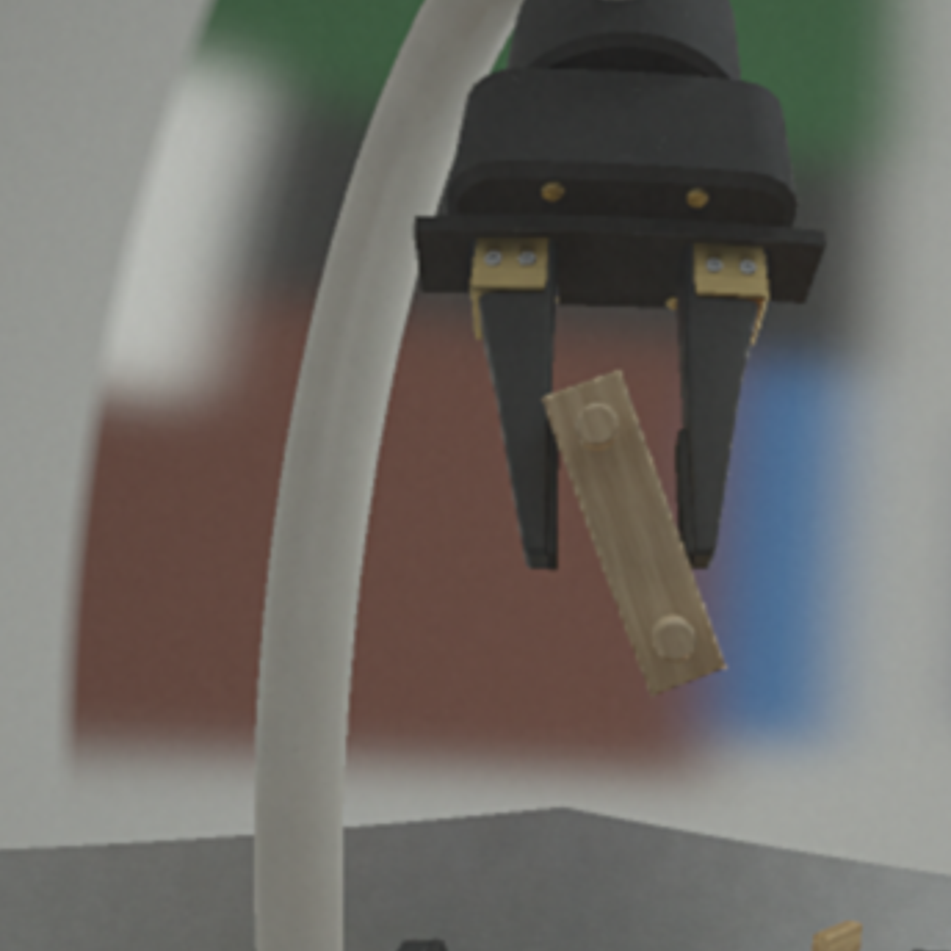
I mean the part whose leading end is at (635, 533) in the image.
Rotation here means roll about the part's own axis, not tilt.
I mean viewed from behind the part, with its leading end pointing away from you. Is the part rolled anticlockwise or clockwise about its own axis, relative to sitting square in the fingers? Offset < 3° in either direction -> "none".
Clockwise
